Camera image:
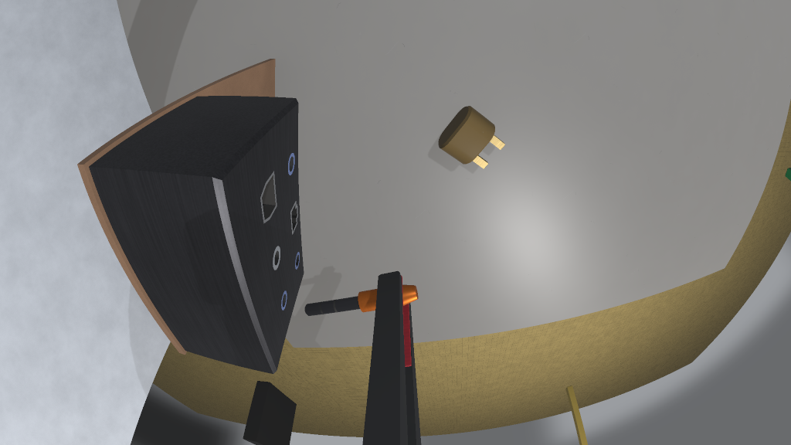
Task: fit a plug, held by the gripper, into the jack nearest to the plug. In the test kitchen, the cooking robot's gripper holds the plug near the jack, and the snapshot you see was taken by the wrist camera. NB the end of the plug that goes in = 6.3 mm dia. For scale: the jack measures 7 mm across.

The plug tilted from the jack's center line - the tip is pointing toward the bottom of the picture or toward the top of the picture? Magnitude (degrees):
Down, 15°
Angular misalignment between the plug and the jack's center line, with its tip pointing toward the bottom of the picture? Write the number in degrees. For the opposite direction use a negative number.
15
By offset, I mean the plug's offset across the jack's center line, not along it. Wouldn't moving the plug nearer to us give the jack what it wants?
Yes
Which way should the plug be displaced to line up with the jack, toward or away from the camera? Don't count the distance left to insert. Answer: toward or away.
toward
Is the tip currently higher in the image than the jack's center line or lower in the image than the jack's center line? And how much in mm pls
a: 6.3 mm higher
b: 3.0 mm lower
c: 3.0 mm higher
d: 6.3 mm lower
b
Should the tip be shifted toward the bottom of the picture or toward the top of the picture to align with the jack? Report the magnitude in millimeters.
Up, 3.0 mm
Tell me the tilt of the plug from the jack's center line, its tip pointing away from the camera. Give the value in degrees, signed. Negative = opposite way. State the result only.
20
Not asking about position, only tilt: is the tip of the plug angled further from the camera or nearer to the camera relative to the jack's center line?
Further
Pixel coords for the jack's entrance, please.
(284, 300)
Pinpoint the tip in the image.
(306, 310)
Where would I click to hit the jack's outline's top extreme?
(285, 293)
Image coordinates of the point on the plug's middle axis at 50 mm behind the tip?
(402, 294)
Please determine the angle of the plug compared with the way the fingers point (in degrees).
90°
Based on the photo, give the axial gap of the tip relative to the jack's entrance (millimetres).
11.5 mm
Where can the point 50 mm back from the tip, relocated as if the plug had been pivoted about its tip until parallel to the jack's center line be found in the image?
(404, 321)
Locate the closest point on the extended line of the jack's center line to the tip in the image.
(306, 304)
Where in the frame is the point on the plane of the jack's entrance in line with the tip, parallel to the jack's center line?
(285, 306)
